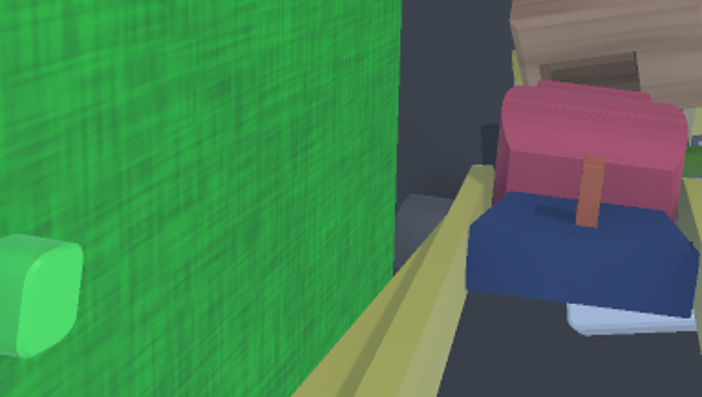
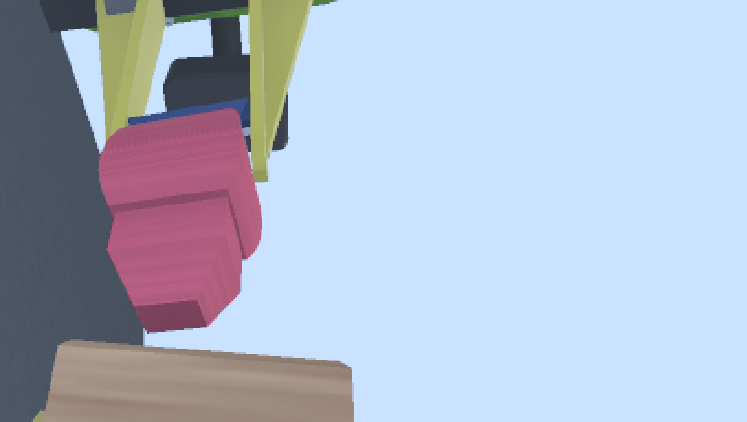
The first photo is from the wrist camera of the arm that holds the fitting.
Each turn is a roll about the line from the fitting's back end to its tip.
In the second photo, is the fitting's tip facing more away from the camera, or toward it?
toward
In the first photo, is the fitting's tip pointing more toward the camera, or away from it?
away
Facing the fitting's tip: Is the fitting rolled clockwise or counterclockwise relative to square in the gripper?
counterclockwise
